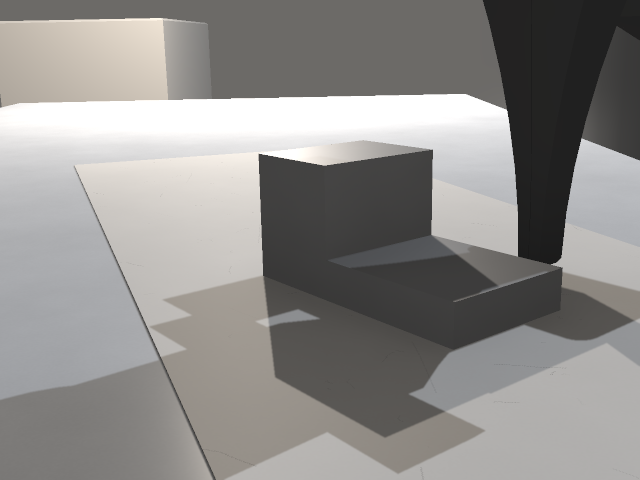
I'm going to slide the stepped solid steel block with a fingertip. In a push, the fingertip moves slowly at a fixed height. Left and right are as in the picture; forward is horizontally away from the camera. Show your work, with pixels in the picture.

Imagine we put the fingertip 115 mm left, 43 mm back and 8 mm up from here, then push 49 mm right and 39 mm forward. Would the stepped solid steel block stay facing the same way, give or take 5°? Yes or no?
Center of mass: [374, 234]
Path: [200, 283] to [357, 247]
The line of the push goes through the center of mass.
That leaves almost no lever to turn it.
Answer: Yes
